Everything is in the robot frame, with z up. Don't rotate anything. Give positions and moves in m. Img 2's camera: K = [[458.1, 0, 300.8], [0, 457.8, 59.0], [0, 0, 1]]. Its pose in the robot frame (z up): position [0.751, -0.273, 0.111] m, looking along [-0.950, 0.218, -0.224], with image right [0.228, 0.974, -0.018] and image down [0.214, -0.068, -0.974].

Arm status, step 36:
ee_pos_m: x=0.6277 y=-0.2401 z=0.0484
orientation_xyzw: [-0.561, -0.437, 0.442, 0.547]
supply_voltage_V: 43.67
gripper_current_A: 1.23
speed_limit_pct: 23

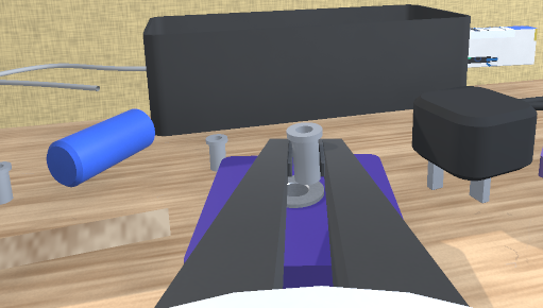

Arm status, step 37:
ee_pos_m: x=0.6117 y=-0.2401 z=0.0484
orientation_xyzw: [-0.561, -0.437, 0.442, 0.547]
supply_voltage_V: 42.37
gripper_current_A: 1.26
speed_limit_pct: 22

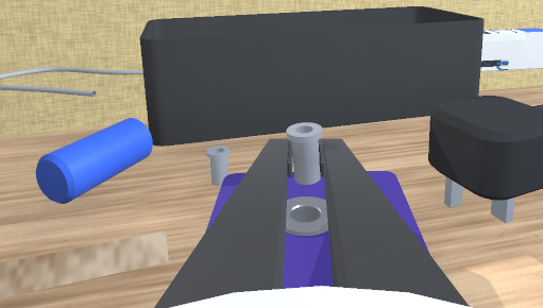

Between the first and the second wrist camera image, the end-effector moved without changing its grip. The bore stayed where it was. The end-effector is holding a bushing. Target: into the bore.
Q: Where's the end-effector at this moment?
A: x=0.6117 y=-0.2401 z=0.0484

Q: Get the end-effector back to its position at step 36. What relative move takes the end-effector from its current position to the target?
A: x=0.0160 y=0.0000 z=0.0000

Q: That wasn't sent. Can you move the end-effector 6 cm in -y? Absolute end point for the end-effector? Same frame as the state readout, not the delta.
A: x=0.6117 y=-0.3001 z=0.0484
